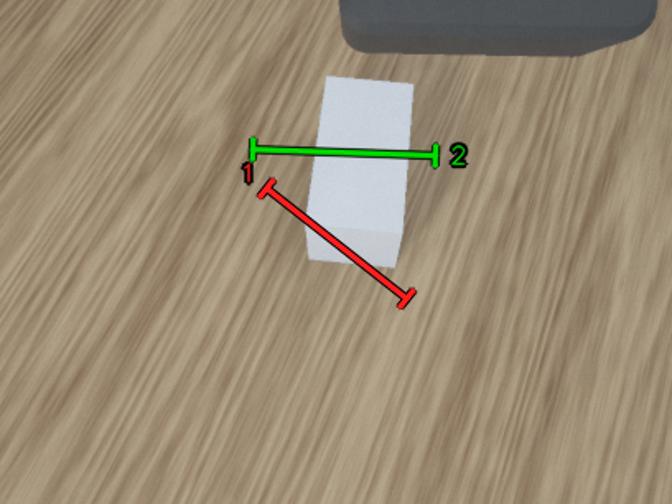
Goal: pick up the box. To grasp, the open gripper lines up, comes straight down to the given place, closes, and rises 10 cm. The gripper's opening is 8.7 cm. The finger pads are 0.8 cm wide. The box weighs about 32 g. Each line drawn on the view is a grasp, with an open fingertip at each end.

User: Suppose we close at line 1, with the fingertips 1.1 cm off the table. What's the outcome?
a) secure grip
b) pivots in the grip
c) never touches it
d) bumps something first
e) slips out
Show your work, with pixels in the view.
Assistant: Open fingertips: [266, 188] and [406, 298]
Way in: clear.
The fingers overlap it by 2.9 cm from their tips.
They meet a corner or a slope.
That's too steep for friction to hold.
Answer: e
